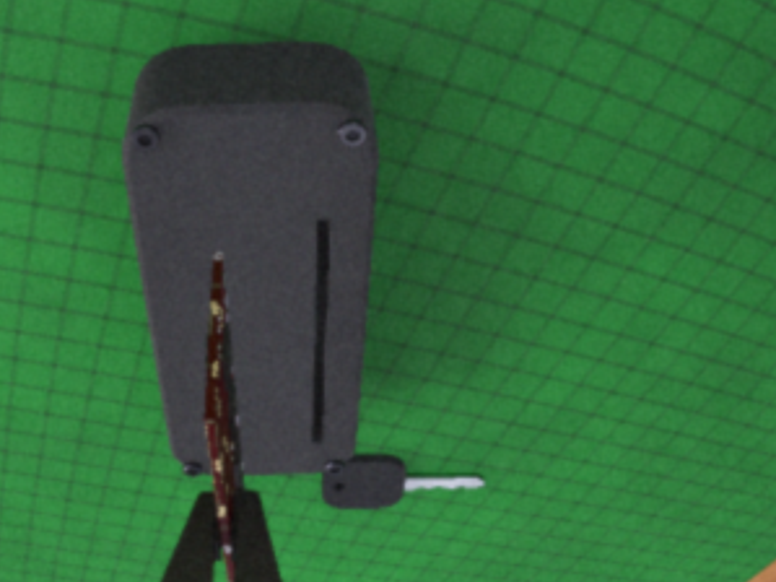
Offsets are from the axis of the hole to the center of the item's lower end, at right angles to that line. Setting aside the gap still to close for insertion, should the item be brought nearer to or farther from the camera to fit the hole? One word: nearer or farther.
farther
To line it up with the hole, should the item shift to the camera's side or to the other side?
the other side
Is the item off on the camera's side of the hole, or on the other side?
the camera's side
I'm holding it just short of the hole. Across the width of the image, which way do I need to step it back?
To the right.
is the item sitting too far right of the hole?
no
